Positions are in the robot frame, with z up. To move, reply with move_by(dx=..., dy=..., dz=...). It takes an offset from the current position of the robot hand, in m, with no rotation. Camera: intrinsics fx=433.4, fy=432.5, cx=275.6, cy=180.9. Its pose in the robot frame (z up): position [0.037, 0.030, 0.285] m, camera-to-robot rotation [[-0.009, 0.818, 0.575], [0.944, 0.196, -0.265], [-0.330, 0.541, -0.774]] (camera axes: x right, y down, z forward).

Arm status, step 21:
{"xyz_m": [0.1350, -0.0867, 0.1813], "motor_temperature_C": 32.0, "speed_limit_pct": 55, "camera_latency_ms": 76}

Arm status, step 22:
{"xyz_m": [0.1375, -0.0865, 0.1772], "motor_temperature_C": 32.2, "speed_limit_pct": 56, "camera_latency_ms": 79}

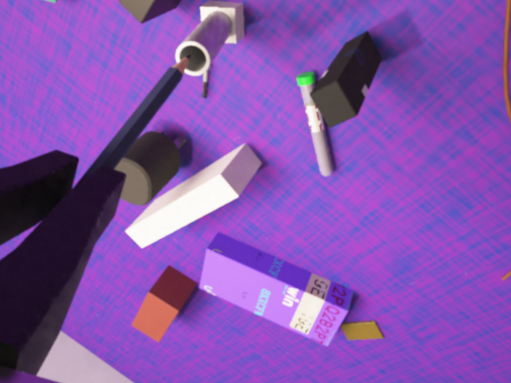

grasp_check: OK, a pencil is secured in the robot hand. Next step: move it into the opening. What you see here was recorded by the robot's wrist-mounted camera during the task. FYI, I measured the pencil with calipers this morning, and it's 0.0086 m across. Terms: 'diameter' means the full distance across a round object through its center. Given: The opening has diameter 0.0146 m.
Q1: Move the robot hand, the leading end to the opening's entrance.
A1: move_by(dx=0.0056, dy=-0.0038, dz=-0.0088)
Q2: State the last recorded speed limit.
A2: 56%
